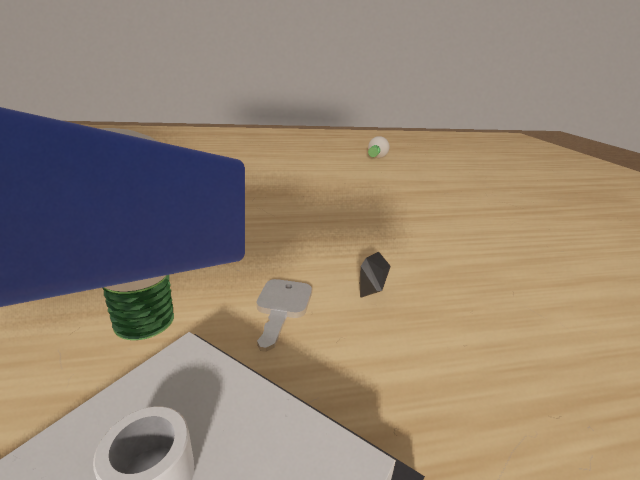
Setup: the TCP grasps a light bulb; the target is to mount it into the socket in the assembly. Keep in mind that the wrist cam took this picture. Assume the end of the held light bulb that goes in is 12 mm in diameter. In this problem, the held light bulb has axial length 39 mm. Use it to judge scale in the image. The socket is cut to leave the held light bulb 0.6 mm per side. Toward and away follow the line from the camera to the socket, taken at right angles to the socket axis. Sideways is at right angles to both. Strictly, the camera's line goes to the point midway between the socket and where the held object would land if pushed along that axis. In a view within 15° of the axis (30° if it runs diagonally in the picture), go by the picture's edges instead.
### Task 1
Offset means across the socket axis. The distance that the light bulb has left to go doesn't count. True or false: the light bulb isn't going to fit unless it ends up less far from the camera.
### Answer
True
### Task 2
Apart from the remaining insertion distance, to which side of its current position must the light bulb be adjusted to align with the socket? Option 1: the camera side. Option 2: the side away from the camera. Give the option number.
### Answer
1
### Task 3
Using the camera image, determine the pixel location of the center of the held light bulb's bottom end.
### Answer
(144, 322)
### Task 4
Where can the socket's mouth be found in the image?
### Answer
(142, 443)
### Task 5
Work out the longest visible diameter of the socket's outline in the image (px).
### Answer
73
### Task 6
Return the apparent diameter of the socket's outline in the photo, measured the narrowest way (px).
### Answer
48
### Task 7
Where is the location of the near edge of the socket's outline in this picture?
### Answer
(148, 469)
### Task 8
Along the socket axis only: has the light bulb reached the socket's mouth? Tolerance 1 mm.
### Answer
No
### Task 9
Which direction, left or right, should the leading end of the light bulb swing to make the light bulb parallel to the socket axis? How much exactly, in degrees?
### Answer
1° right
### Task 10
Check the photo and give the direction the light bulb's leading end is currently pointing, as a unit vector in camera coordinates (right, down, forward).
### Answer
[-0.07, 0.90, 0.44]
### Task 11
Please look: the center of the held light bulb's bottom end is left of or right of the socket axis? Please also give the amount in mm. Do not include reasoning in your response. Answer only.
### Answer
5.5 mm right
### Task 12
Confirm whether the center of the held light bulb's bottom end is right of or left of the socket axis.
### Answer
Right
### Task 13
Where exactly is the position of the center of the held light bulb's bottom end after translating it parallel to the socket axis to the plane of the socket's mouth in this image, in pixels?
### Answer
(163, 408)
